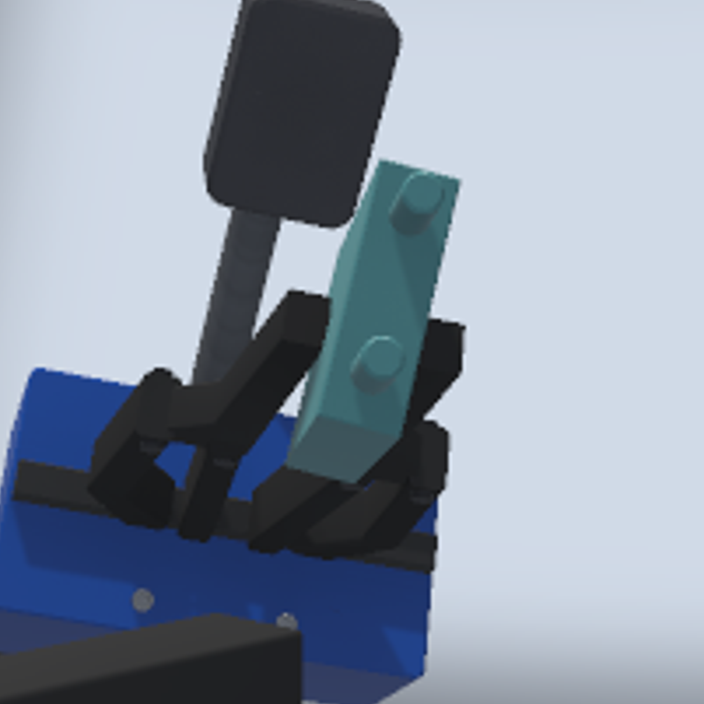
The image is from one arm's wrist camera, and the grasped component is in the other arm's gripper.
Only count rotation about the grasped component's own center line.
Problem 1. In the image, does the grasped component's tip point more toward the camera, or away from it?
Toward

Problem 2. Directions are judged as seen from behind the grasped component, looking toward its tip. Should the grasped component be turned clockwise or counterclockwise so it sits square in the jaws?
Clockwise

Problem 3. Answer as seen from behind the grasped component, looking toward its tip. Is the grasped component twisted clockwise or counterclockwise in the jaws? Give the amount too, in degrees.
Counterclockwise, 5 degrees
